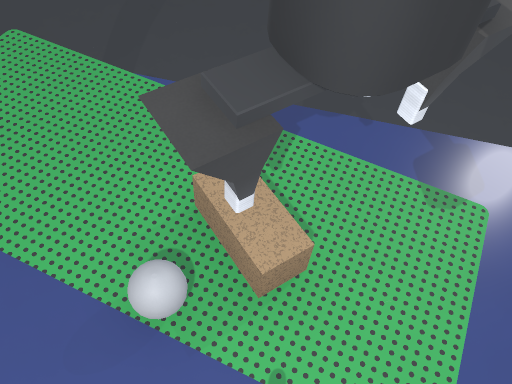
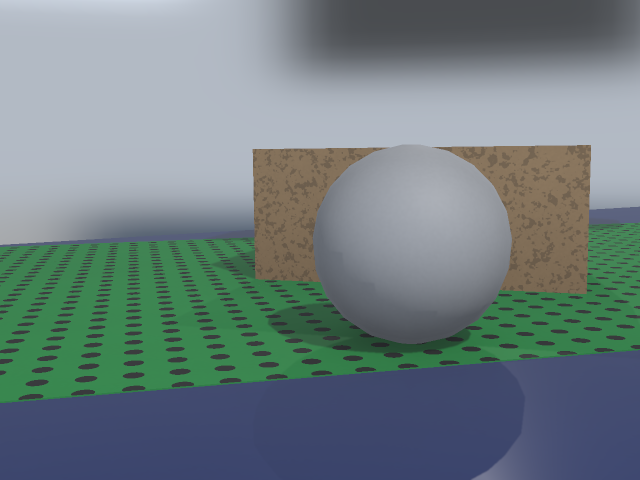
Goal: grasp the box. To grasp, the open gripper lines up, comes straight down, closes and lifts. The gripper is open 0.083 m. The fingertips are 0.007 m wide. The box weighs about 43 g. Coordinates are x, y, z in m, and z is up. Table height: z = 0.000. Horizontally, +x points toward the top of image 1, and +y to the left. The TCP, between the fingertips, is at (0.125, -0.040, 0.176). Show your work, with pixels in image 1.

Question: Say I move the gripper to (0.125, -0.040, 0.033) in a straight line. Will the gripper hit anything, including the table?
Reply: Path of the gripper's tip: (331, 154) to (290, 293)
Height above the table: 0.176 m to 0.033 m
Nothing is in the way.
Answer: No
